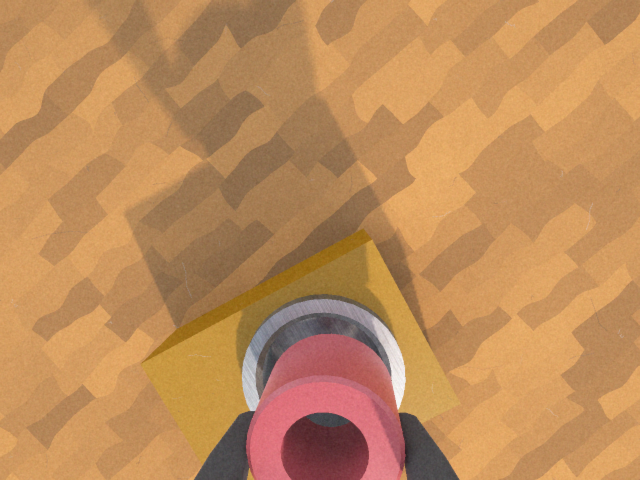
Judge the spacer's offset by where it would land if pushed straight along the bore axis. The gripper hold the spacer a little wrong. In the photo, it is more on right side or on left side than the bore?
Right side

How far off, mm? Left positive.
-2.2 mm

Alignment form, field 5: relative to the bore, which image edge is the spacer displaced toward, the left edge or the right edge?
Right edge

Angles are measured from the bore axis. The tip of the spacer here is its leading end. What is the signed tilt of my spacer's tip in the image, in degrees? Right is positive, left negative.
2.8°

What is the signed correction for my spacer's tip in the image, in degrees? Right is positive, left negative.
-2.8°

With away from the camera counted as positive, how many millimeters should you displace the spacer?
-2.3 mm

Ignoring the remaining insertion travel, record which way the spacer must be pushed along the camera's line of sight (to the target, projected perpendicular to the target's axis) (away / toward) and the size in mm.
Toward, 2.3 mm

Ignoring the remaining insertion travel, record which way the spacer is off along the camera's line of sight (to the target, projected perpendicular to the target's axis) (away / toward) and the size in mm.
Away, 2.3 mm
